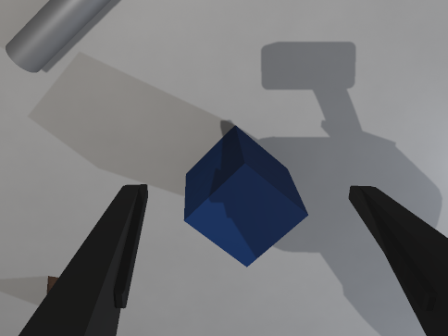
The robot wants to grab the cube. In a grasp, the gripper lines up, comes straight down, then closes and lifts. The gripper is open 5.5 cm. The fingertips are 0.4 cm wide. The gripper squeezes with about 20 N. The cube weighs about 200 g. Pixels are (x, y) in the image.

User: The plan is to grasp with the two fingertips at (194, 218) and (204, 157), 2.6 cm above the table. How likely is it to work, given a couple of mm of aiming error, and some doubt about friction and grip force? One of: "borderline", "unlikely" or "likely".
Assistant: unlikely
